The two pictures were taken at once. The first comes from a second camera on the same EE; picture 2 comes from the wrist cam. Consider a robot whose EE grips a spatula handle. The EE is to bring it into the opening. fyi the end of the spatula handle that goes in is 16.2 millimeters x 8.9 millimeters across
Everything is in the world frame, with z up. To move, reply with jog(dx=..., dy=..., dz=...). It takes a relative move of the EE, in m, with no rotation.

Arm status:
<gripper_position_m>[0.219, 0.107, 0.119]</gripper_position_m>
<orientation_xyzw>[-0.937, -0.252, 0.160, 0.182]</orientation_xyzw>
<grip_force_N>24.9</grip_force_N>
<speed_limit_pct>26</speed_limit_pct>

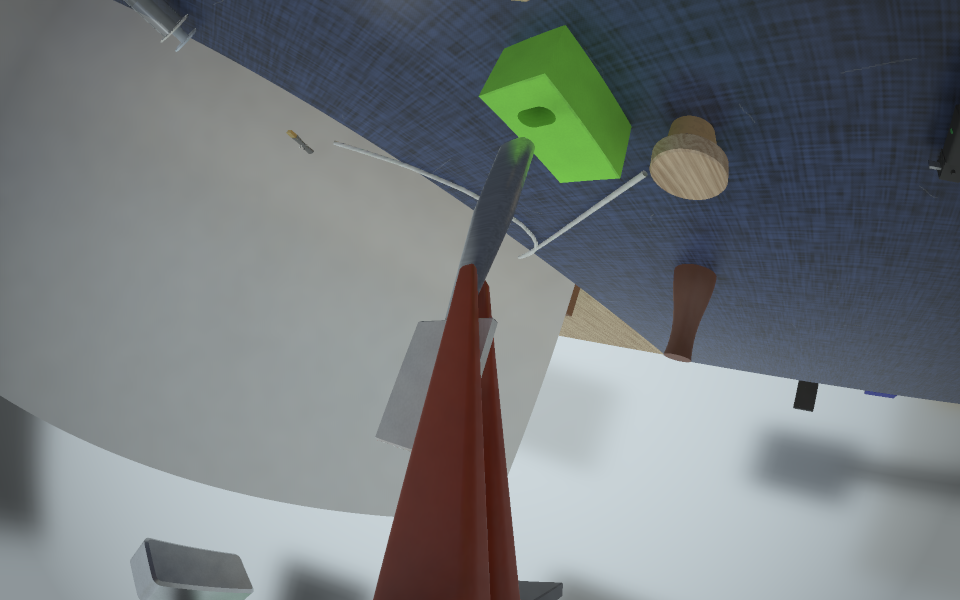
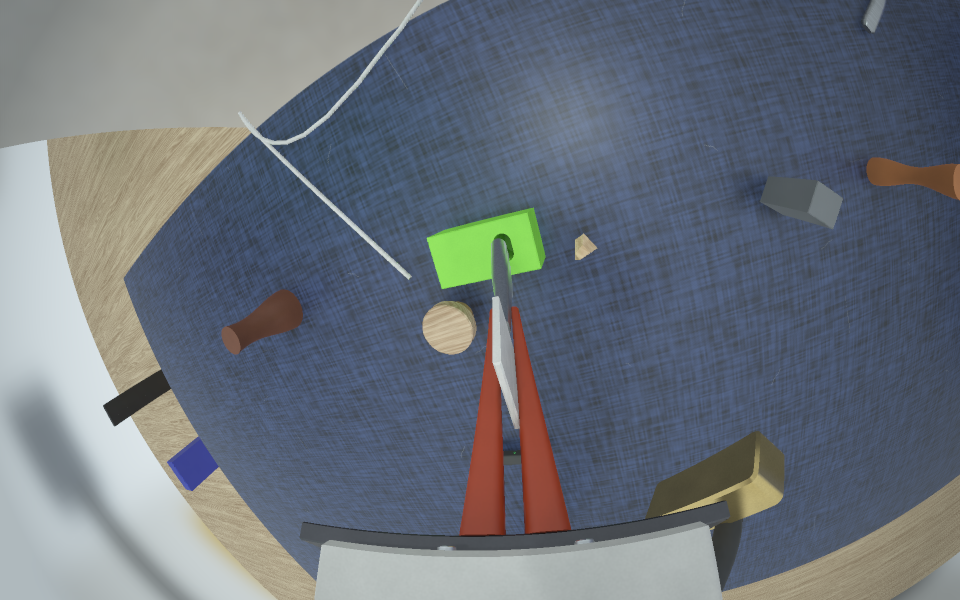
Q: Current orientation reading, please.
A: [-0.937, -0.252, 0.160, 0.182]
